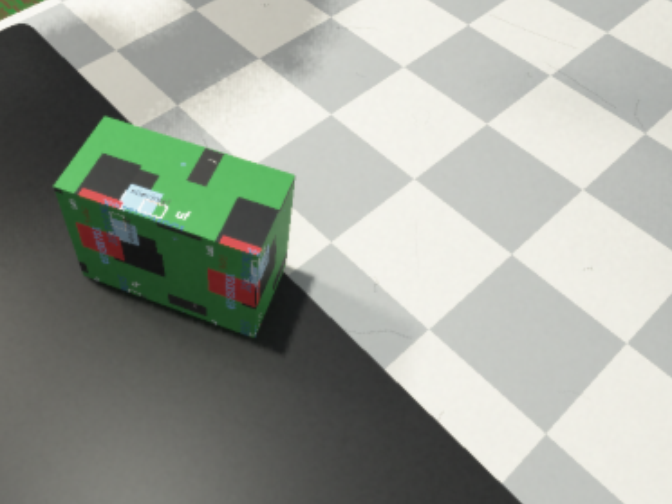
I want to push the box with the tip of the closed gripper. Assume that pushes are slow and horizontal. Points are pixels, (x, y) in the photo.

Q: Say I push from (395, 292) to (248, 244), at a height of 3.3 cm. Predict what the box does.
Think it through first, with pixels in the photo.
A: In the photo, it goes mostly left.
The center of mass is at (180, 229). Projected to the push's height, it's at (180, 223).
The push's line passes through the center of mass.
Pushing left, through the center of mass, slides it with almost no turn.
Answer: It slides along with almost no turn.
